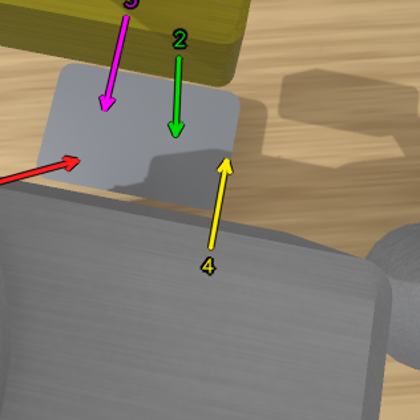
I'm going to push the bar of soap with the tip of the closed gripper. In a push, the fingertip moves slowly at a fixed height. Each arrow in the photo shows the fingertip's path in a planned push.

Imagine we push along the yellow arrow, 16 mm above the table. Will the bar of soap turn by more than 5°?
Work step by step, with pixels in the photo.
The push goes from (210, 247) to (226, 160).
In the photo, it goes mostly up.
The center of mass is at (143, 139).
The push's line passes right of the center of mass.
Pushing up, right of the center of mass, turns it counterclockwise.
Answer: Yes.
